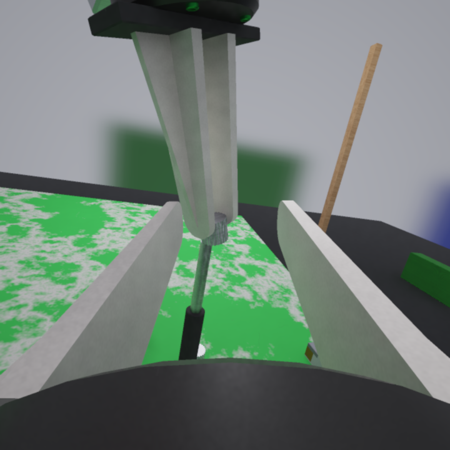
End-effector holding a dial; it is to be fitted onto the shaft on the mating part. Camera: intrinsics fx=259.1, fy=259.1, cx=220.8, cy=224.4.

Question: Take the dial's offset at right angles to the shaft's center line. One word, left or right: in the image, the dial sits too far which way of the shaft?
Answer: right
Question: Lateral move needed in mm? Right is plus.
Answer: -5.1 mm
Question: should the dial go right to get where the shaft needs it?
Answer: no
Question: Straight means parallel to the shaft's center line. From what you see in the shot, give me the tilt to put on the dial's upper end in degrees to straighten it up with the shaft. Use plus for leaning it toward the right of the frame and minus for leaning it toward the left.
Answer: 14°
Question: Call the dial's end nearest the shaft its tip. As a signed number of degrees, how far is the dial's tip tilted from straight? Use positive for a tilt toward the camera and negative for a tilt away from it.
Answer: -10°
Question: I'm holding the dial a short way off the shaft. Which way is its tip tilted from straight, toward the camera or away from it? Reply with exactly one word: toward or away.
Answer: away
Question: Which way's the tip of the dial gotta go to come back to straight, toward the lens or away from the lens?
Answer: Toward
